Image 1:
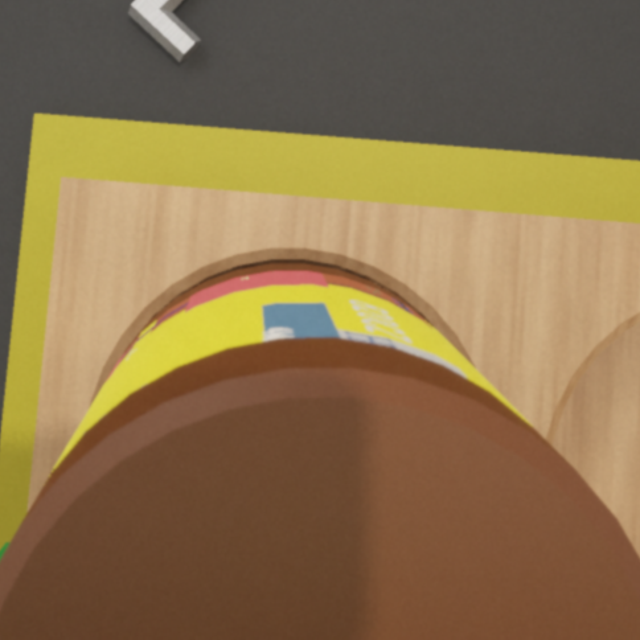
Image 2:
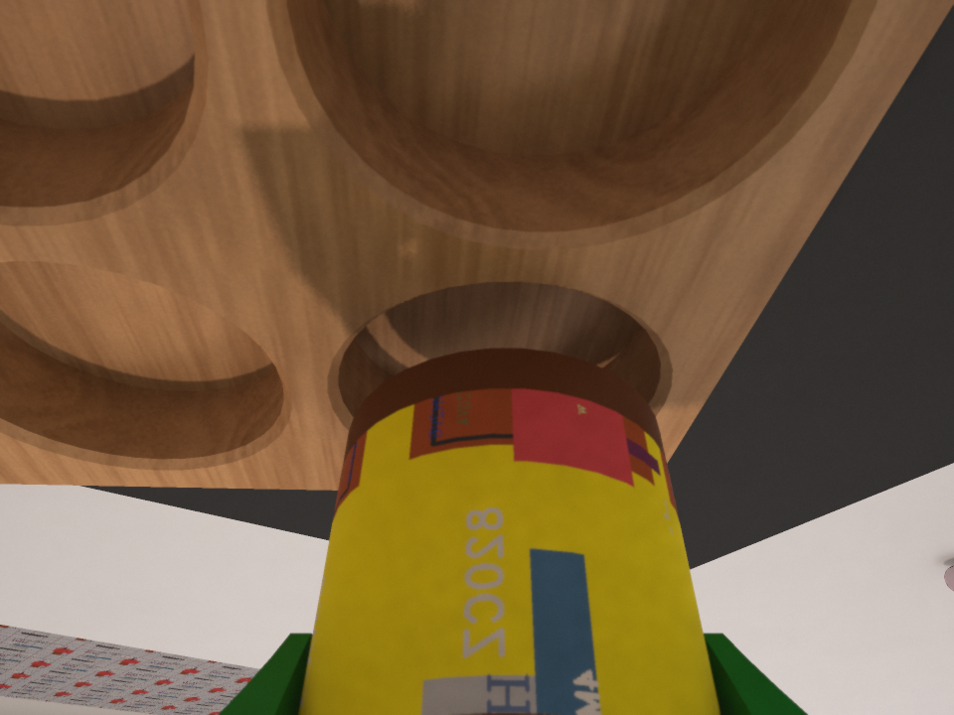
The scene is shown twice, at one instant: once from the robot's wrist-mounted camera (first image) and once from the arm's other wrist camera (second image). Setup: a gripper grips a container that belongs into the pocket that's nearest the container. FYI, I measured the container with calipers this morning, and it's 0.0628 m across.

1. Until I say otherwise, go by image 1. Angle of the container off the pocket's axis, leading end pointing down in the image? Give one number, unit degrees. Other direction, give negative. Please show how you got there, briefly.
Leading end at [287, 453]
50 mm back along its center line: [305, 601]
If it were straight, that would be at [290, 548]
The difference has a component of 53.7 px down in the image
At about 9.36 px/mm, that's 53.7 / 9.36 = 5.7 mm
Its rear end leans asin(5.7 / 50) = 7° that way, so its leading end points up in the image
So: -7
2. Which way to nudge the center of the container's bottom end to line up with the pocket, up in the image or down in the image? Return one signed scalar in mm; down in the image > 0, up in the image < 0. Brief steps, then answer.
Leading end at [287, 453], pocket at [289, 454]
Gap along the axis ≈ 10.6 mm
Pushed straight in, it lands at [286, 440]
Its miss has a component of 14.0 px up in the image
Scale that way ≈ 5.88 px/mm
Offset = 14.0 / 5.88 = 2.4 mm
So: 2.4
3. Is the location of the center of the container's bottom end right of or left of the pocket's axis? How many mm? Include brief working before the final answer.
Leading end at [287, 453], pocket at [289, 454]
Gap along the axis ≈ 10.6 mm
Pushed straight in, it lands at [286, 440]
Its miss has a component of 2.2 px left
Scale that way ≈ 5.75 px/mm
Offset = 2.2 / 5.75 = 0.4 mm
So: 0.4 mm left
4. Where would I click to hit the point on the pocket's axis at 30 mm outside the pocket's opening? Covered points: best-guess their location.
[291, 499]
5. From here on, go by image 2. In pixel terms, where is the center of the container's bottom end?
[503, 447]
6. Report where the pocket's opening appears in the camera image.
[499, 398]
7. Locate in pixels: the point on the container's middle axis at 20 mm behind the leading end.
[504, 535]
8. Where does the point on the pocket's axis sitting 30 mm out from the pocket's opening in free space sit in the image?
[505, 532]
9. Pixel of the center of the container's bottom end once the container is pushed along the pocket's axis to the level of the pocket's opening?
[501, 404]
